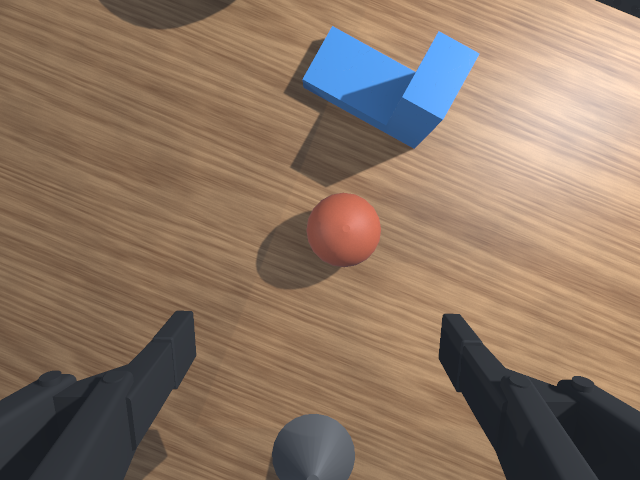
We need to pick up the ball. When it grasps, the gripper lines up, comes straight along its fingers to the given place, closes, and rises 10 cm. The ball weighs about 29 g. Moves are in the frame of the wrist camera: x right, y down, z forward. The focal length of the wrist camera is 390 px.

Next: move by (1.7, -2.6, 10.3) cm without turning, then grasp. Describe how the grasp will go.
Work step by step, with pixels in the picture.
Open fingertips: (277, 251) and (416, 252)
Their height above the table: 2.3 cm
Way in: clear.
The fingers overlap it by 1.7 cm from their tips.
Width at the pads: 4.2 cm
Once gripped, the pads press on it about 20° from head-on.
Weight: about 29 g
Center of mass: (343, 230)
The pads can hold that.
Answer: It's held firmly, and lifts cleanly.

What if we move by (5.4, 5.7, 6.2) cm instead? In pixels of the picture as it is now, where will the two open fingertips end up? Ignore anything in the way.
(341, 417) and (509, 419)
